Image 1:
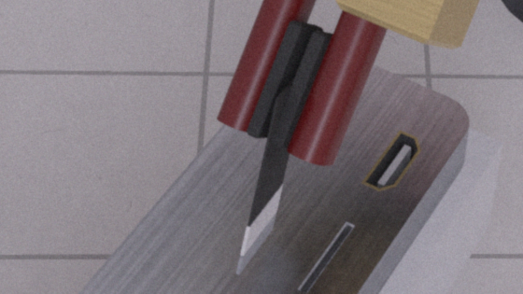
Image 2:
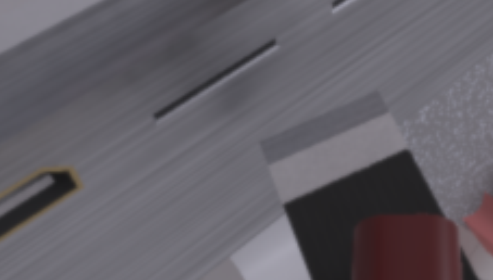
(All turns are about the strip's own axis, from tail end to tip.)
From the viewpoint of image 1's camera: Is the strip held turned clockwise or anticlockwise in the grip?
anticlockwise
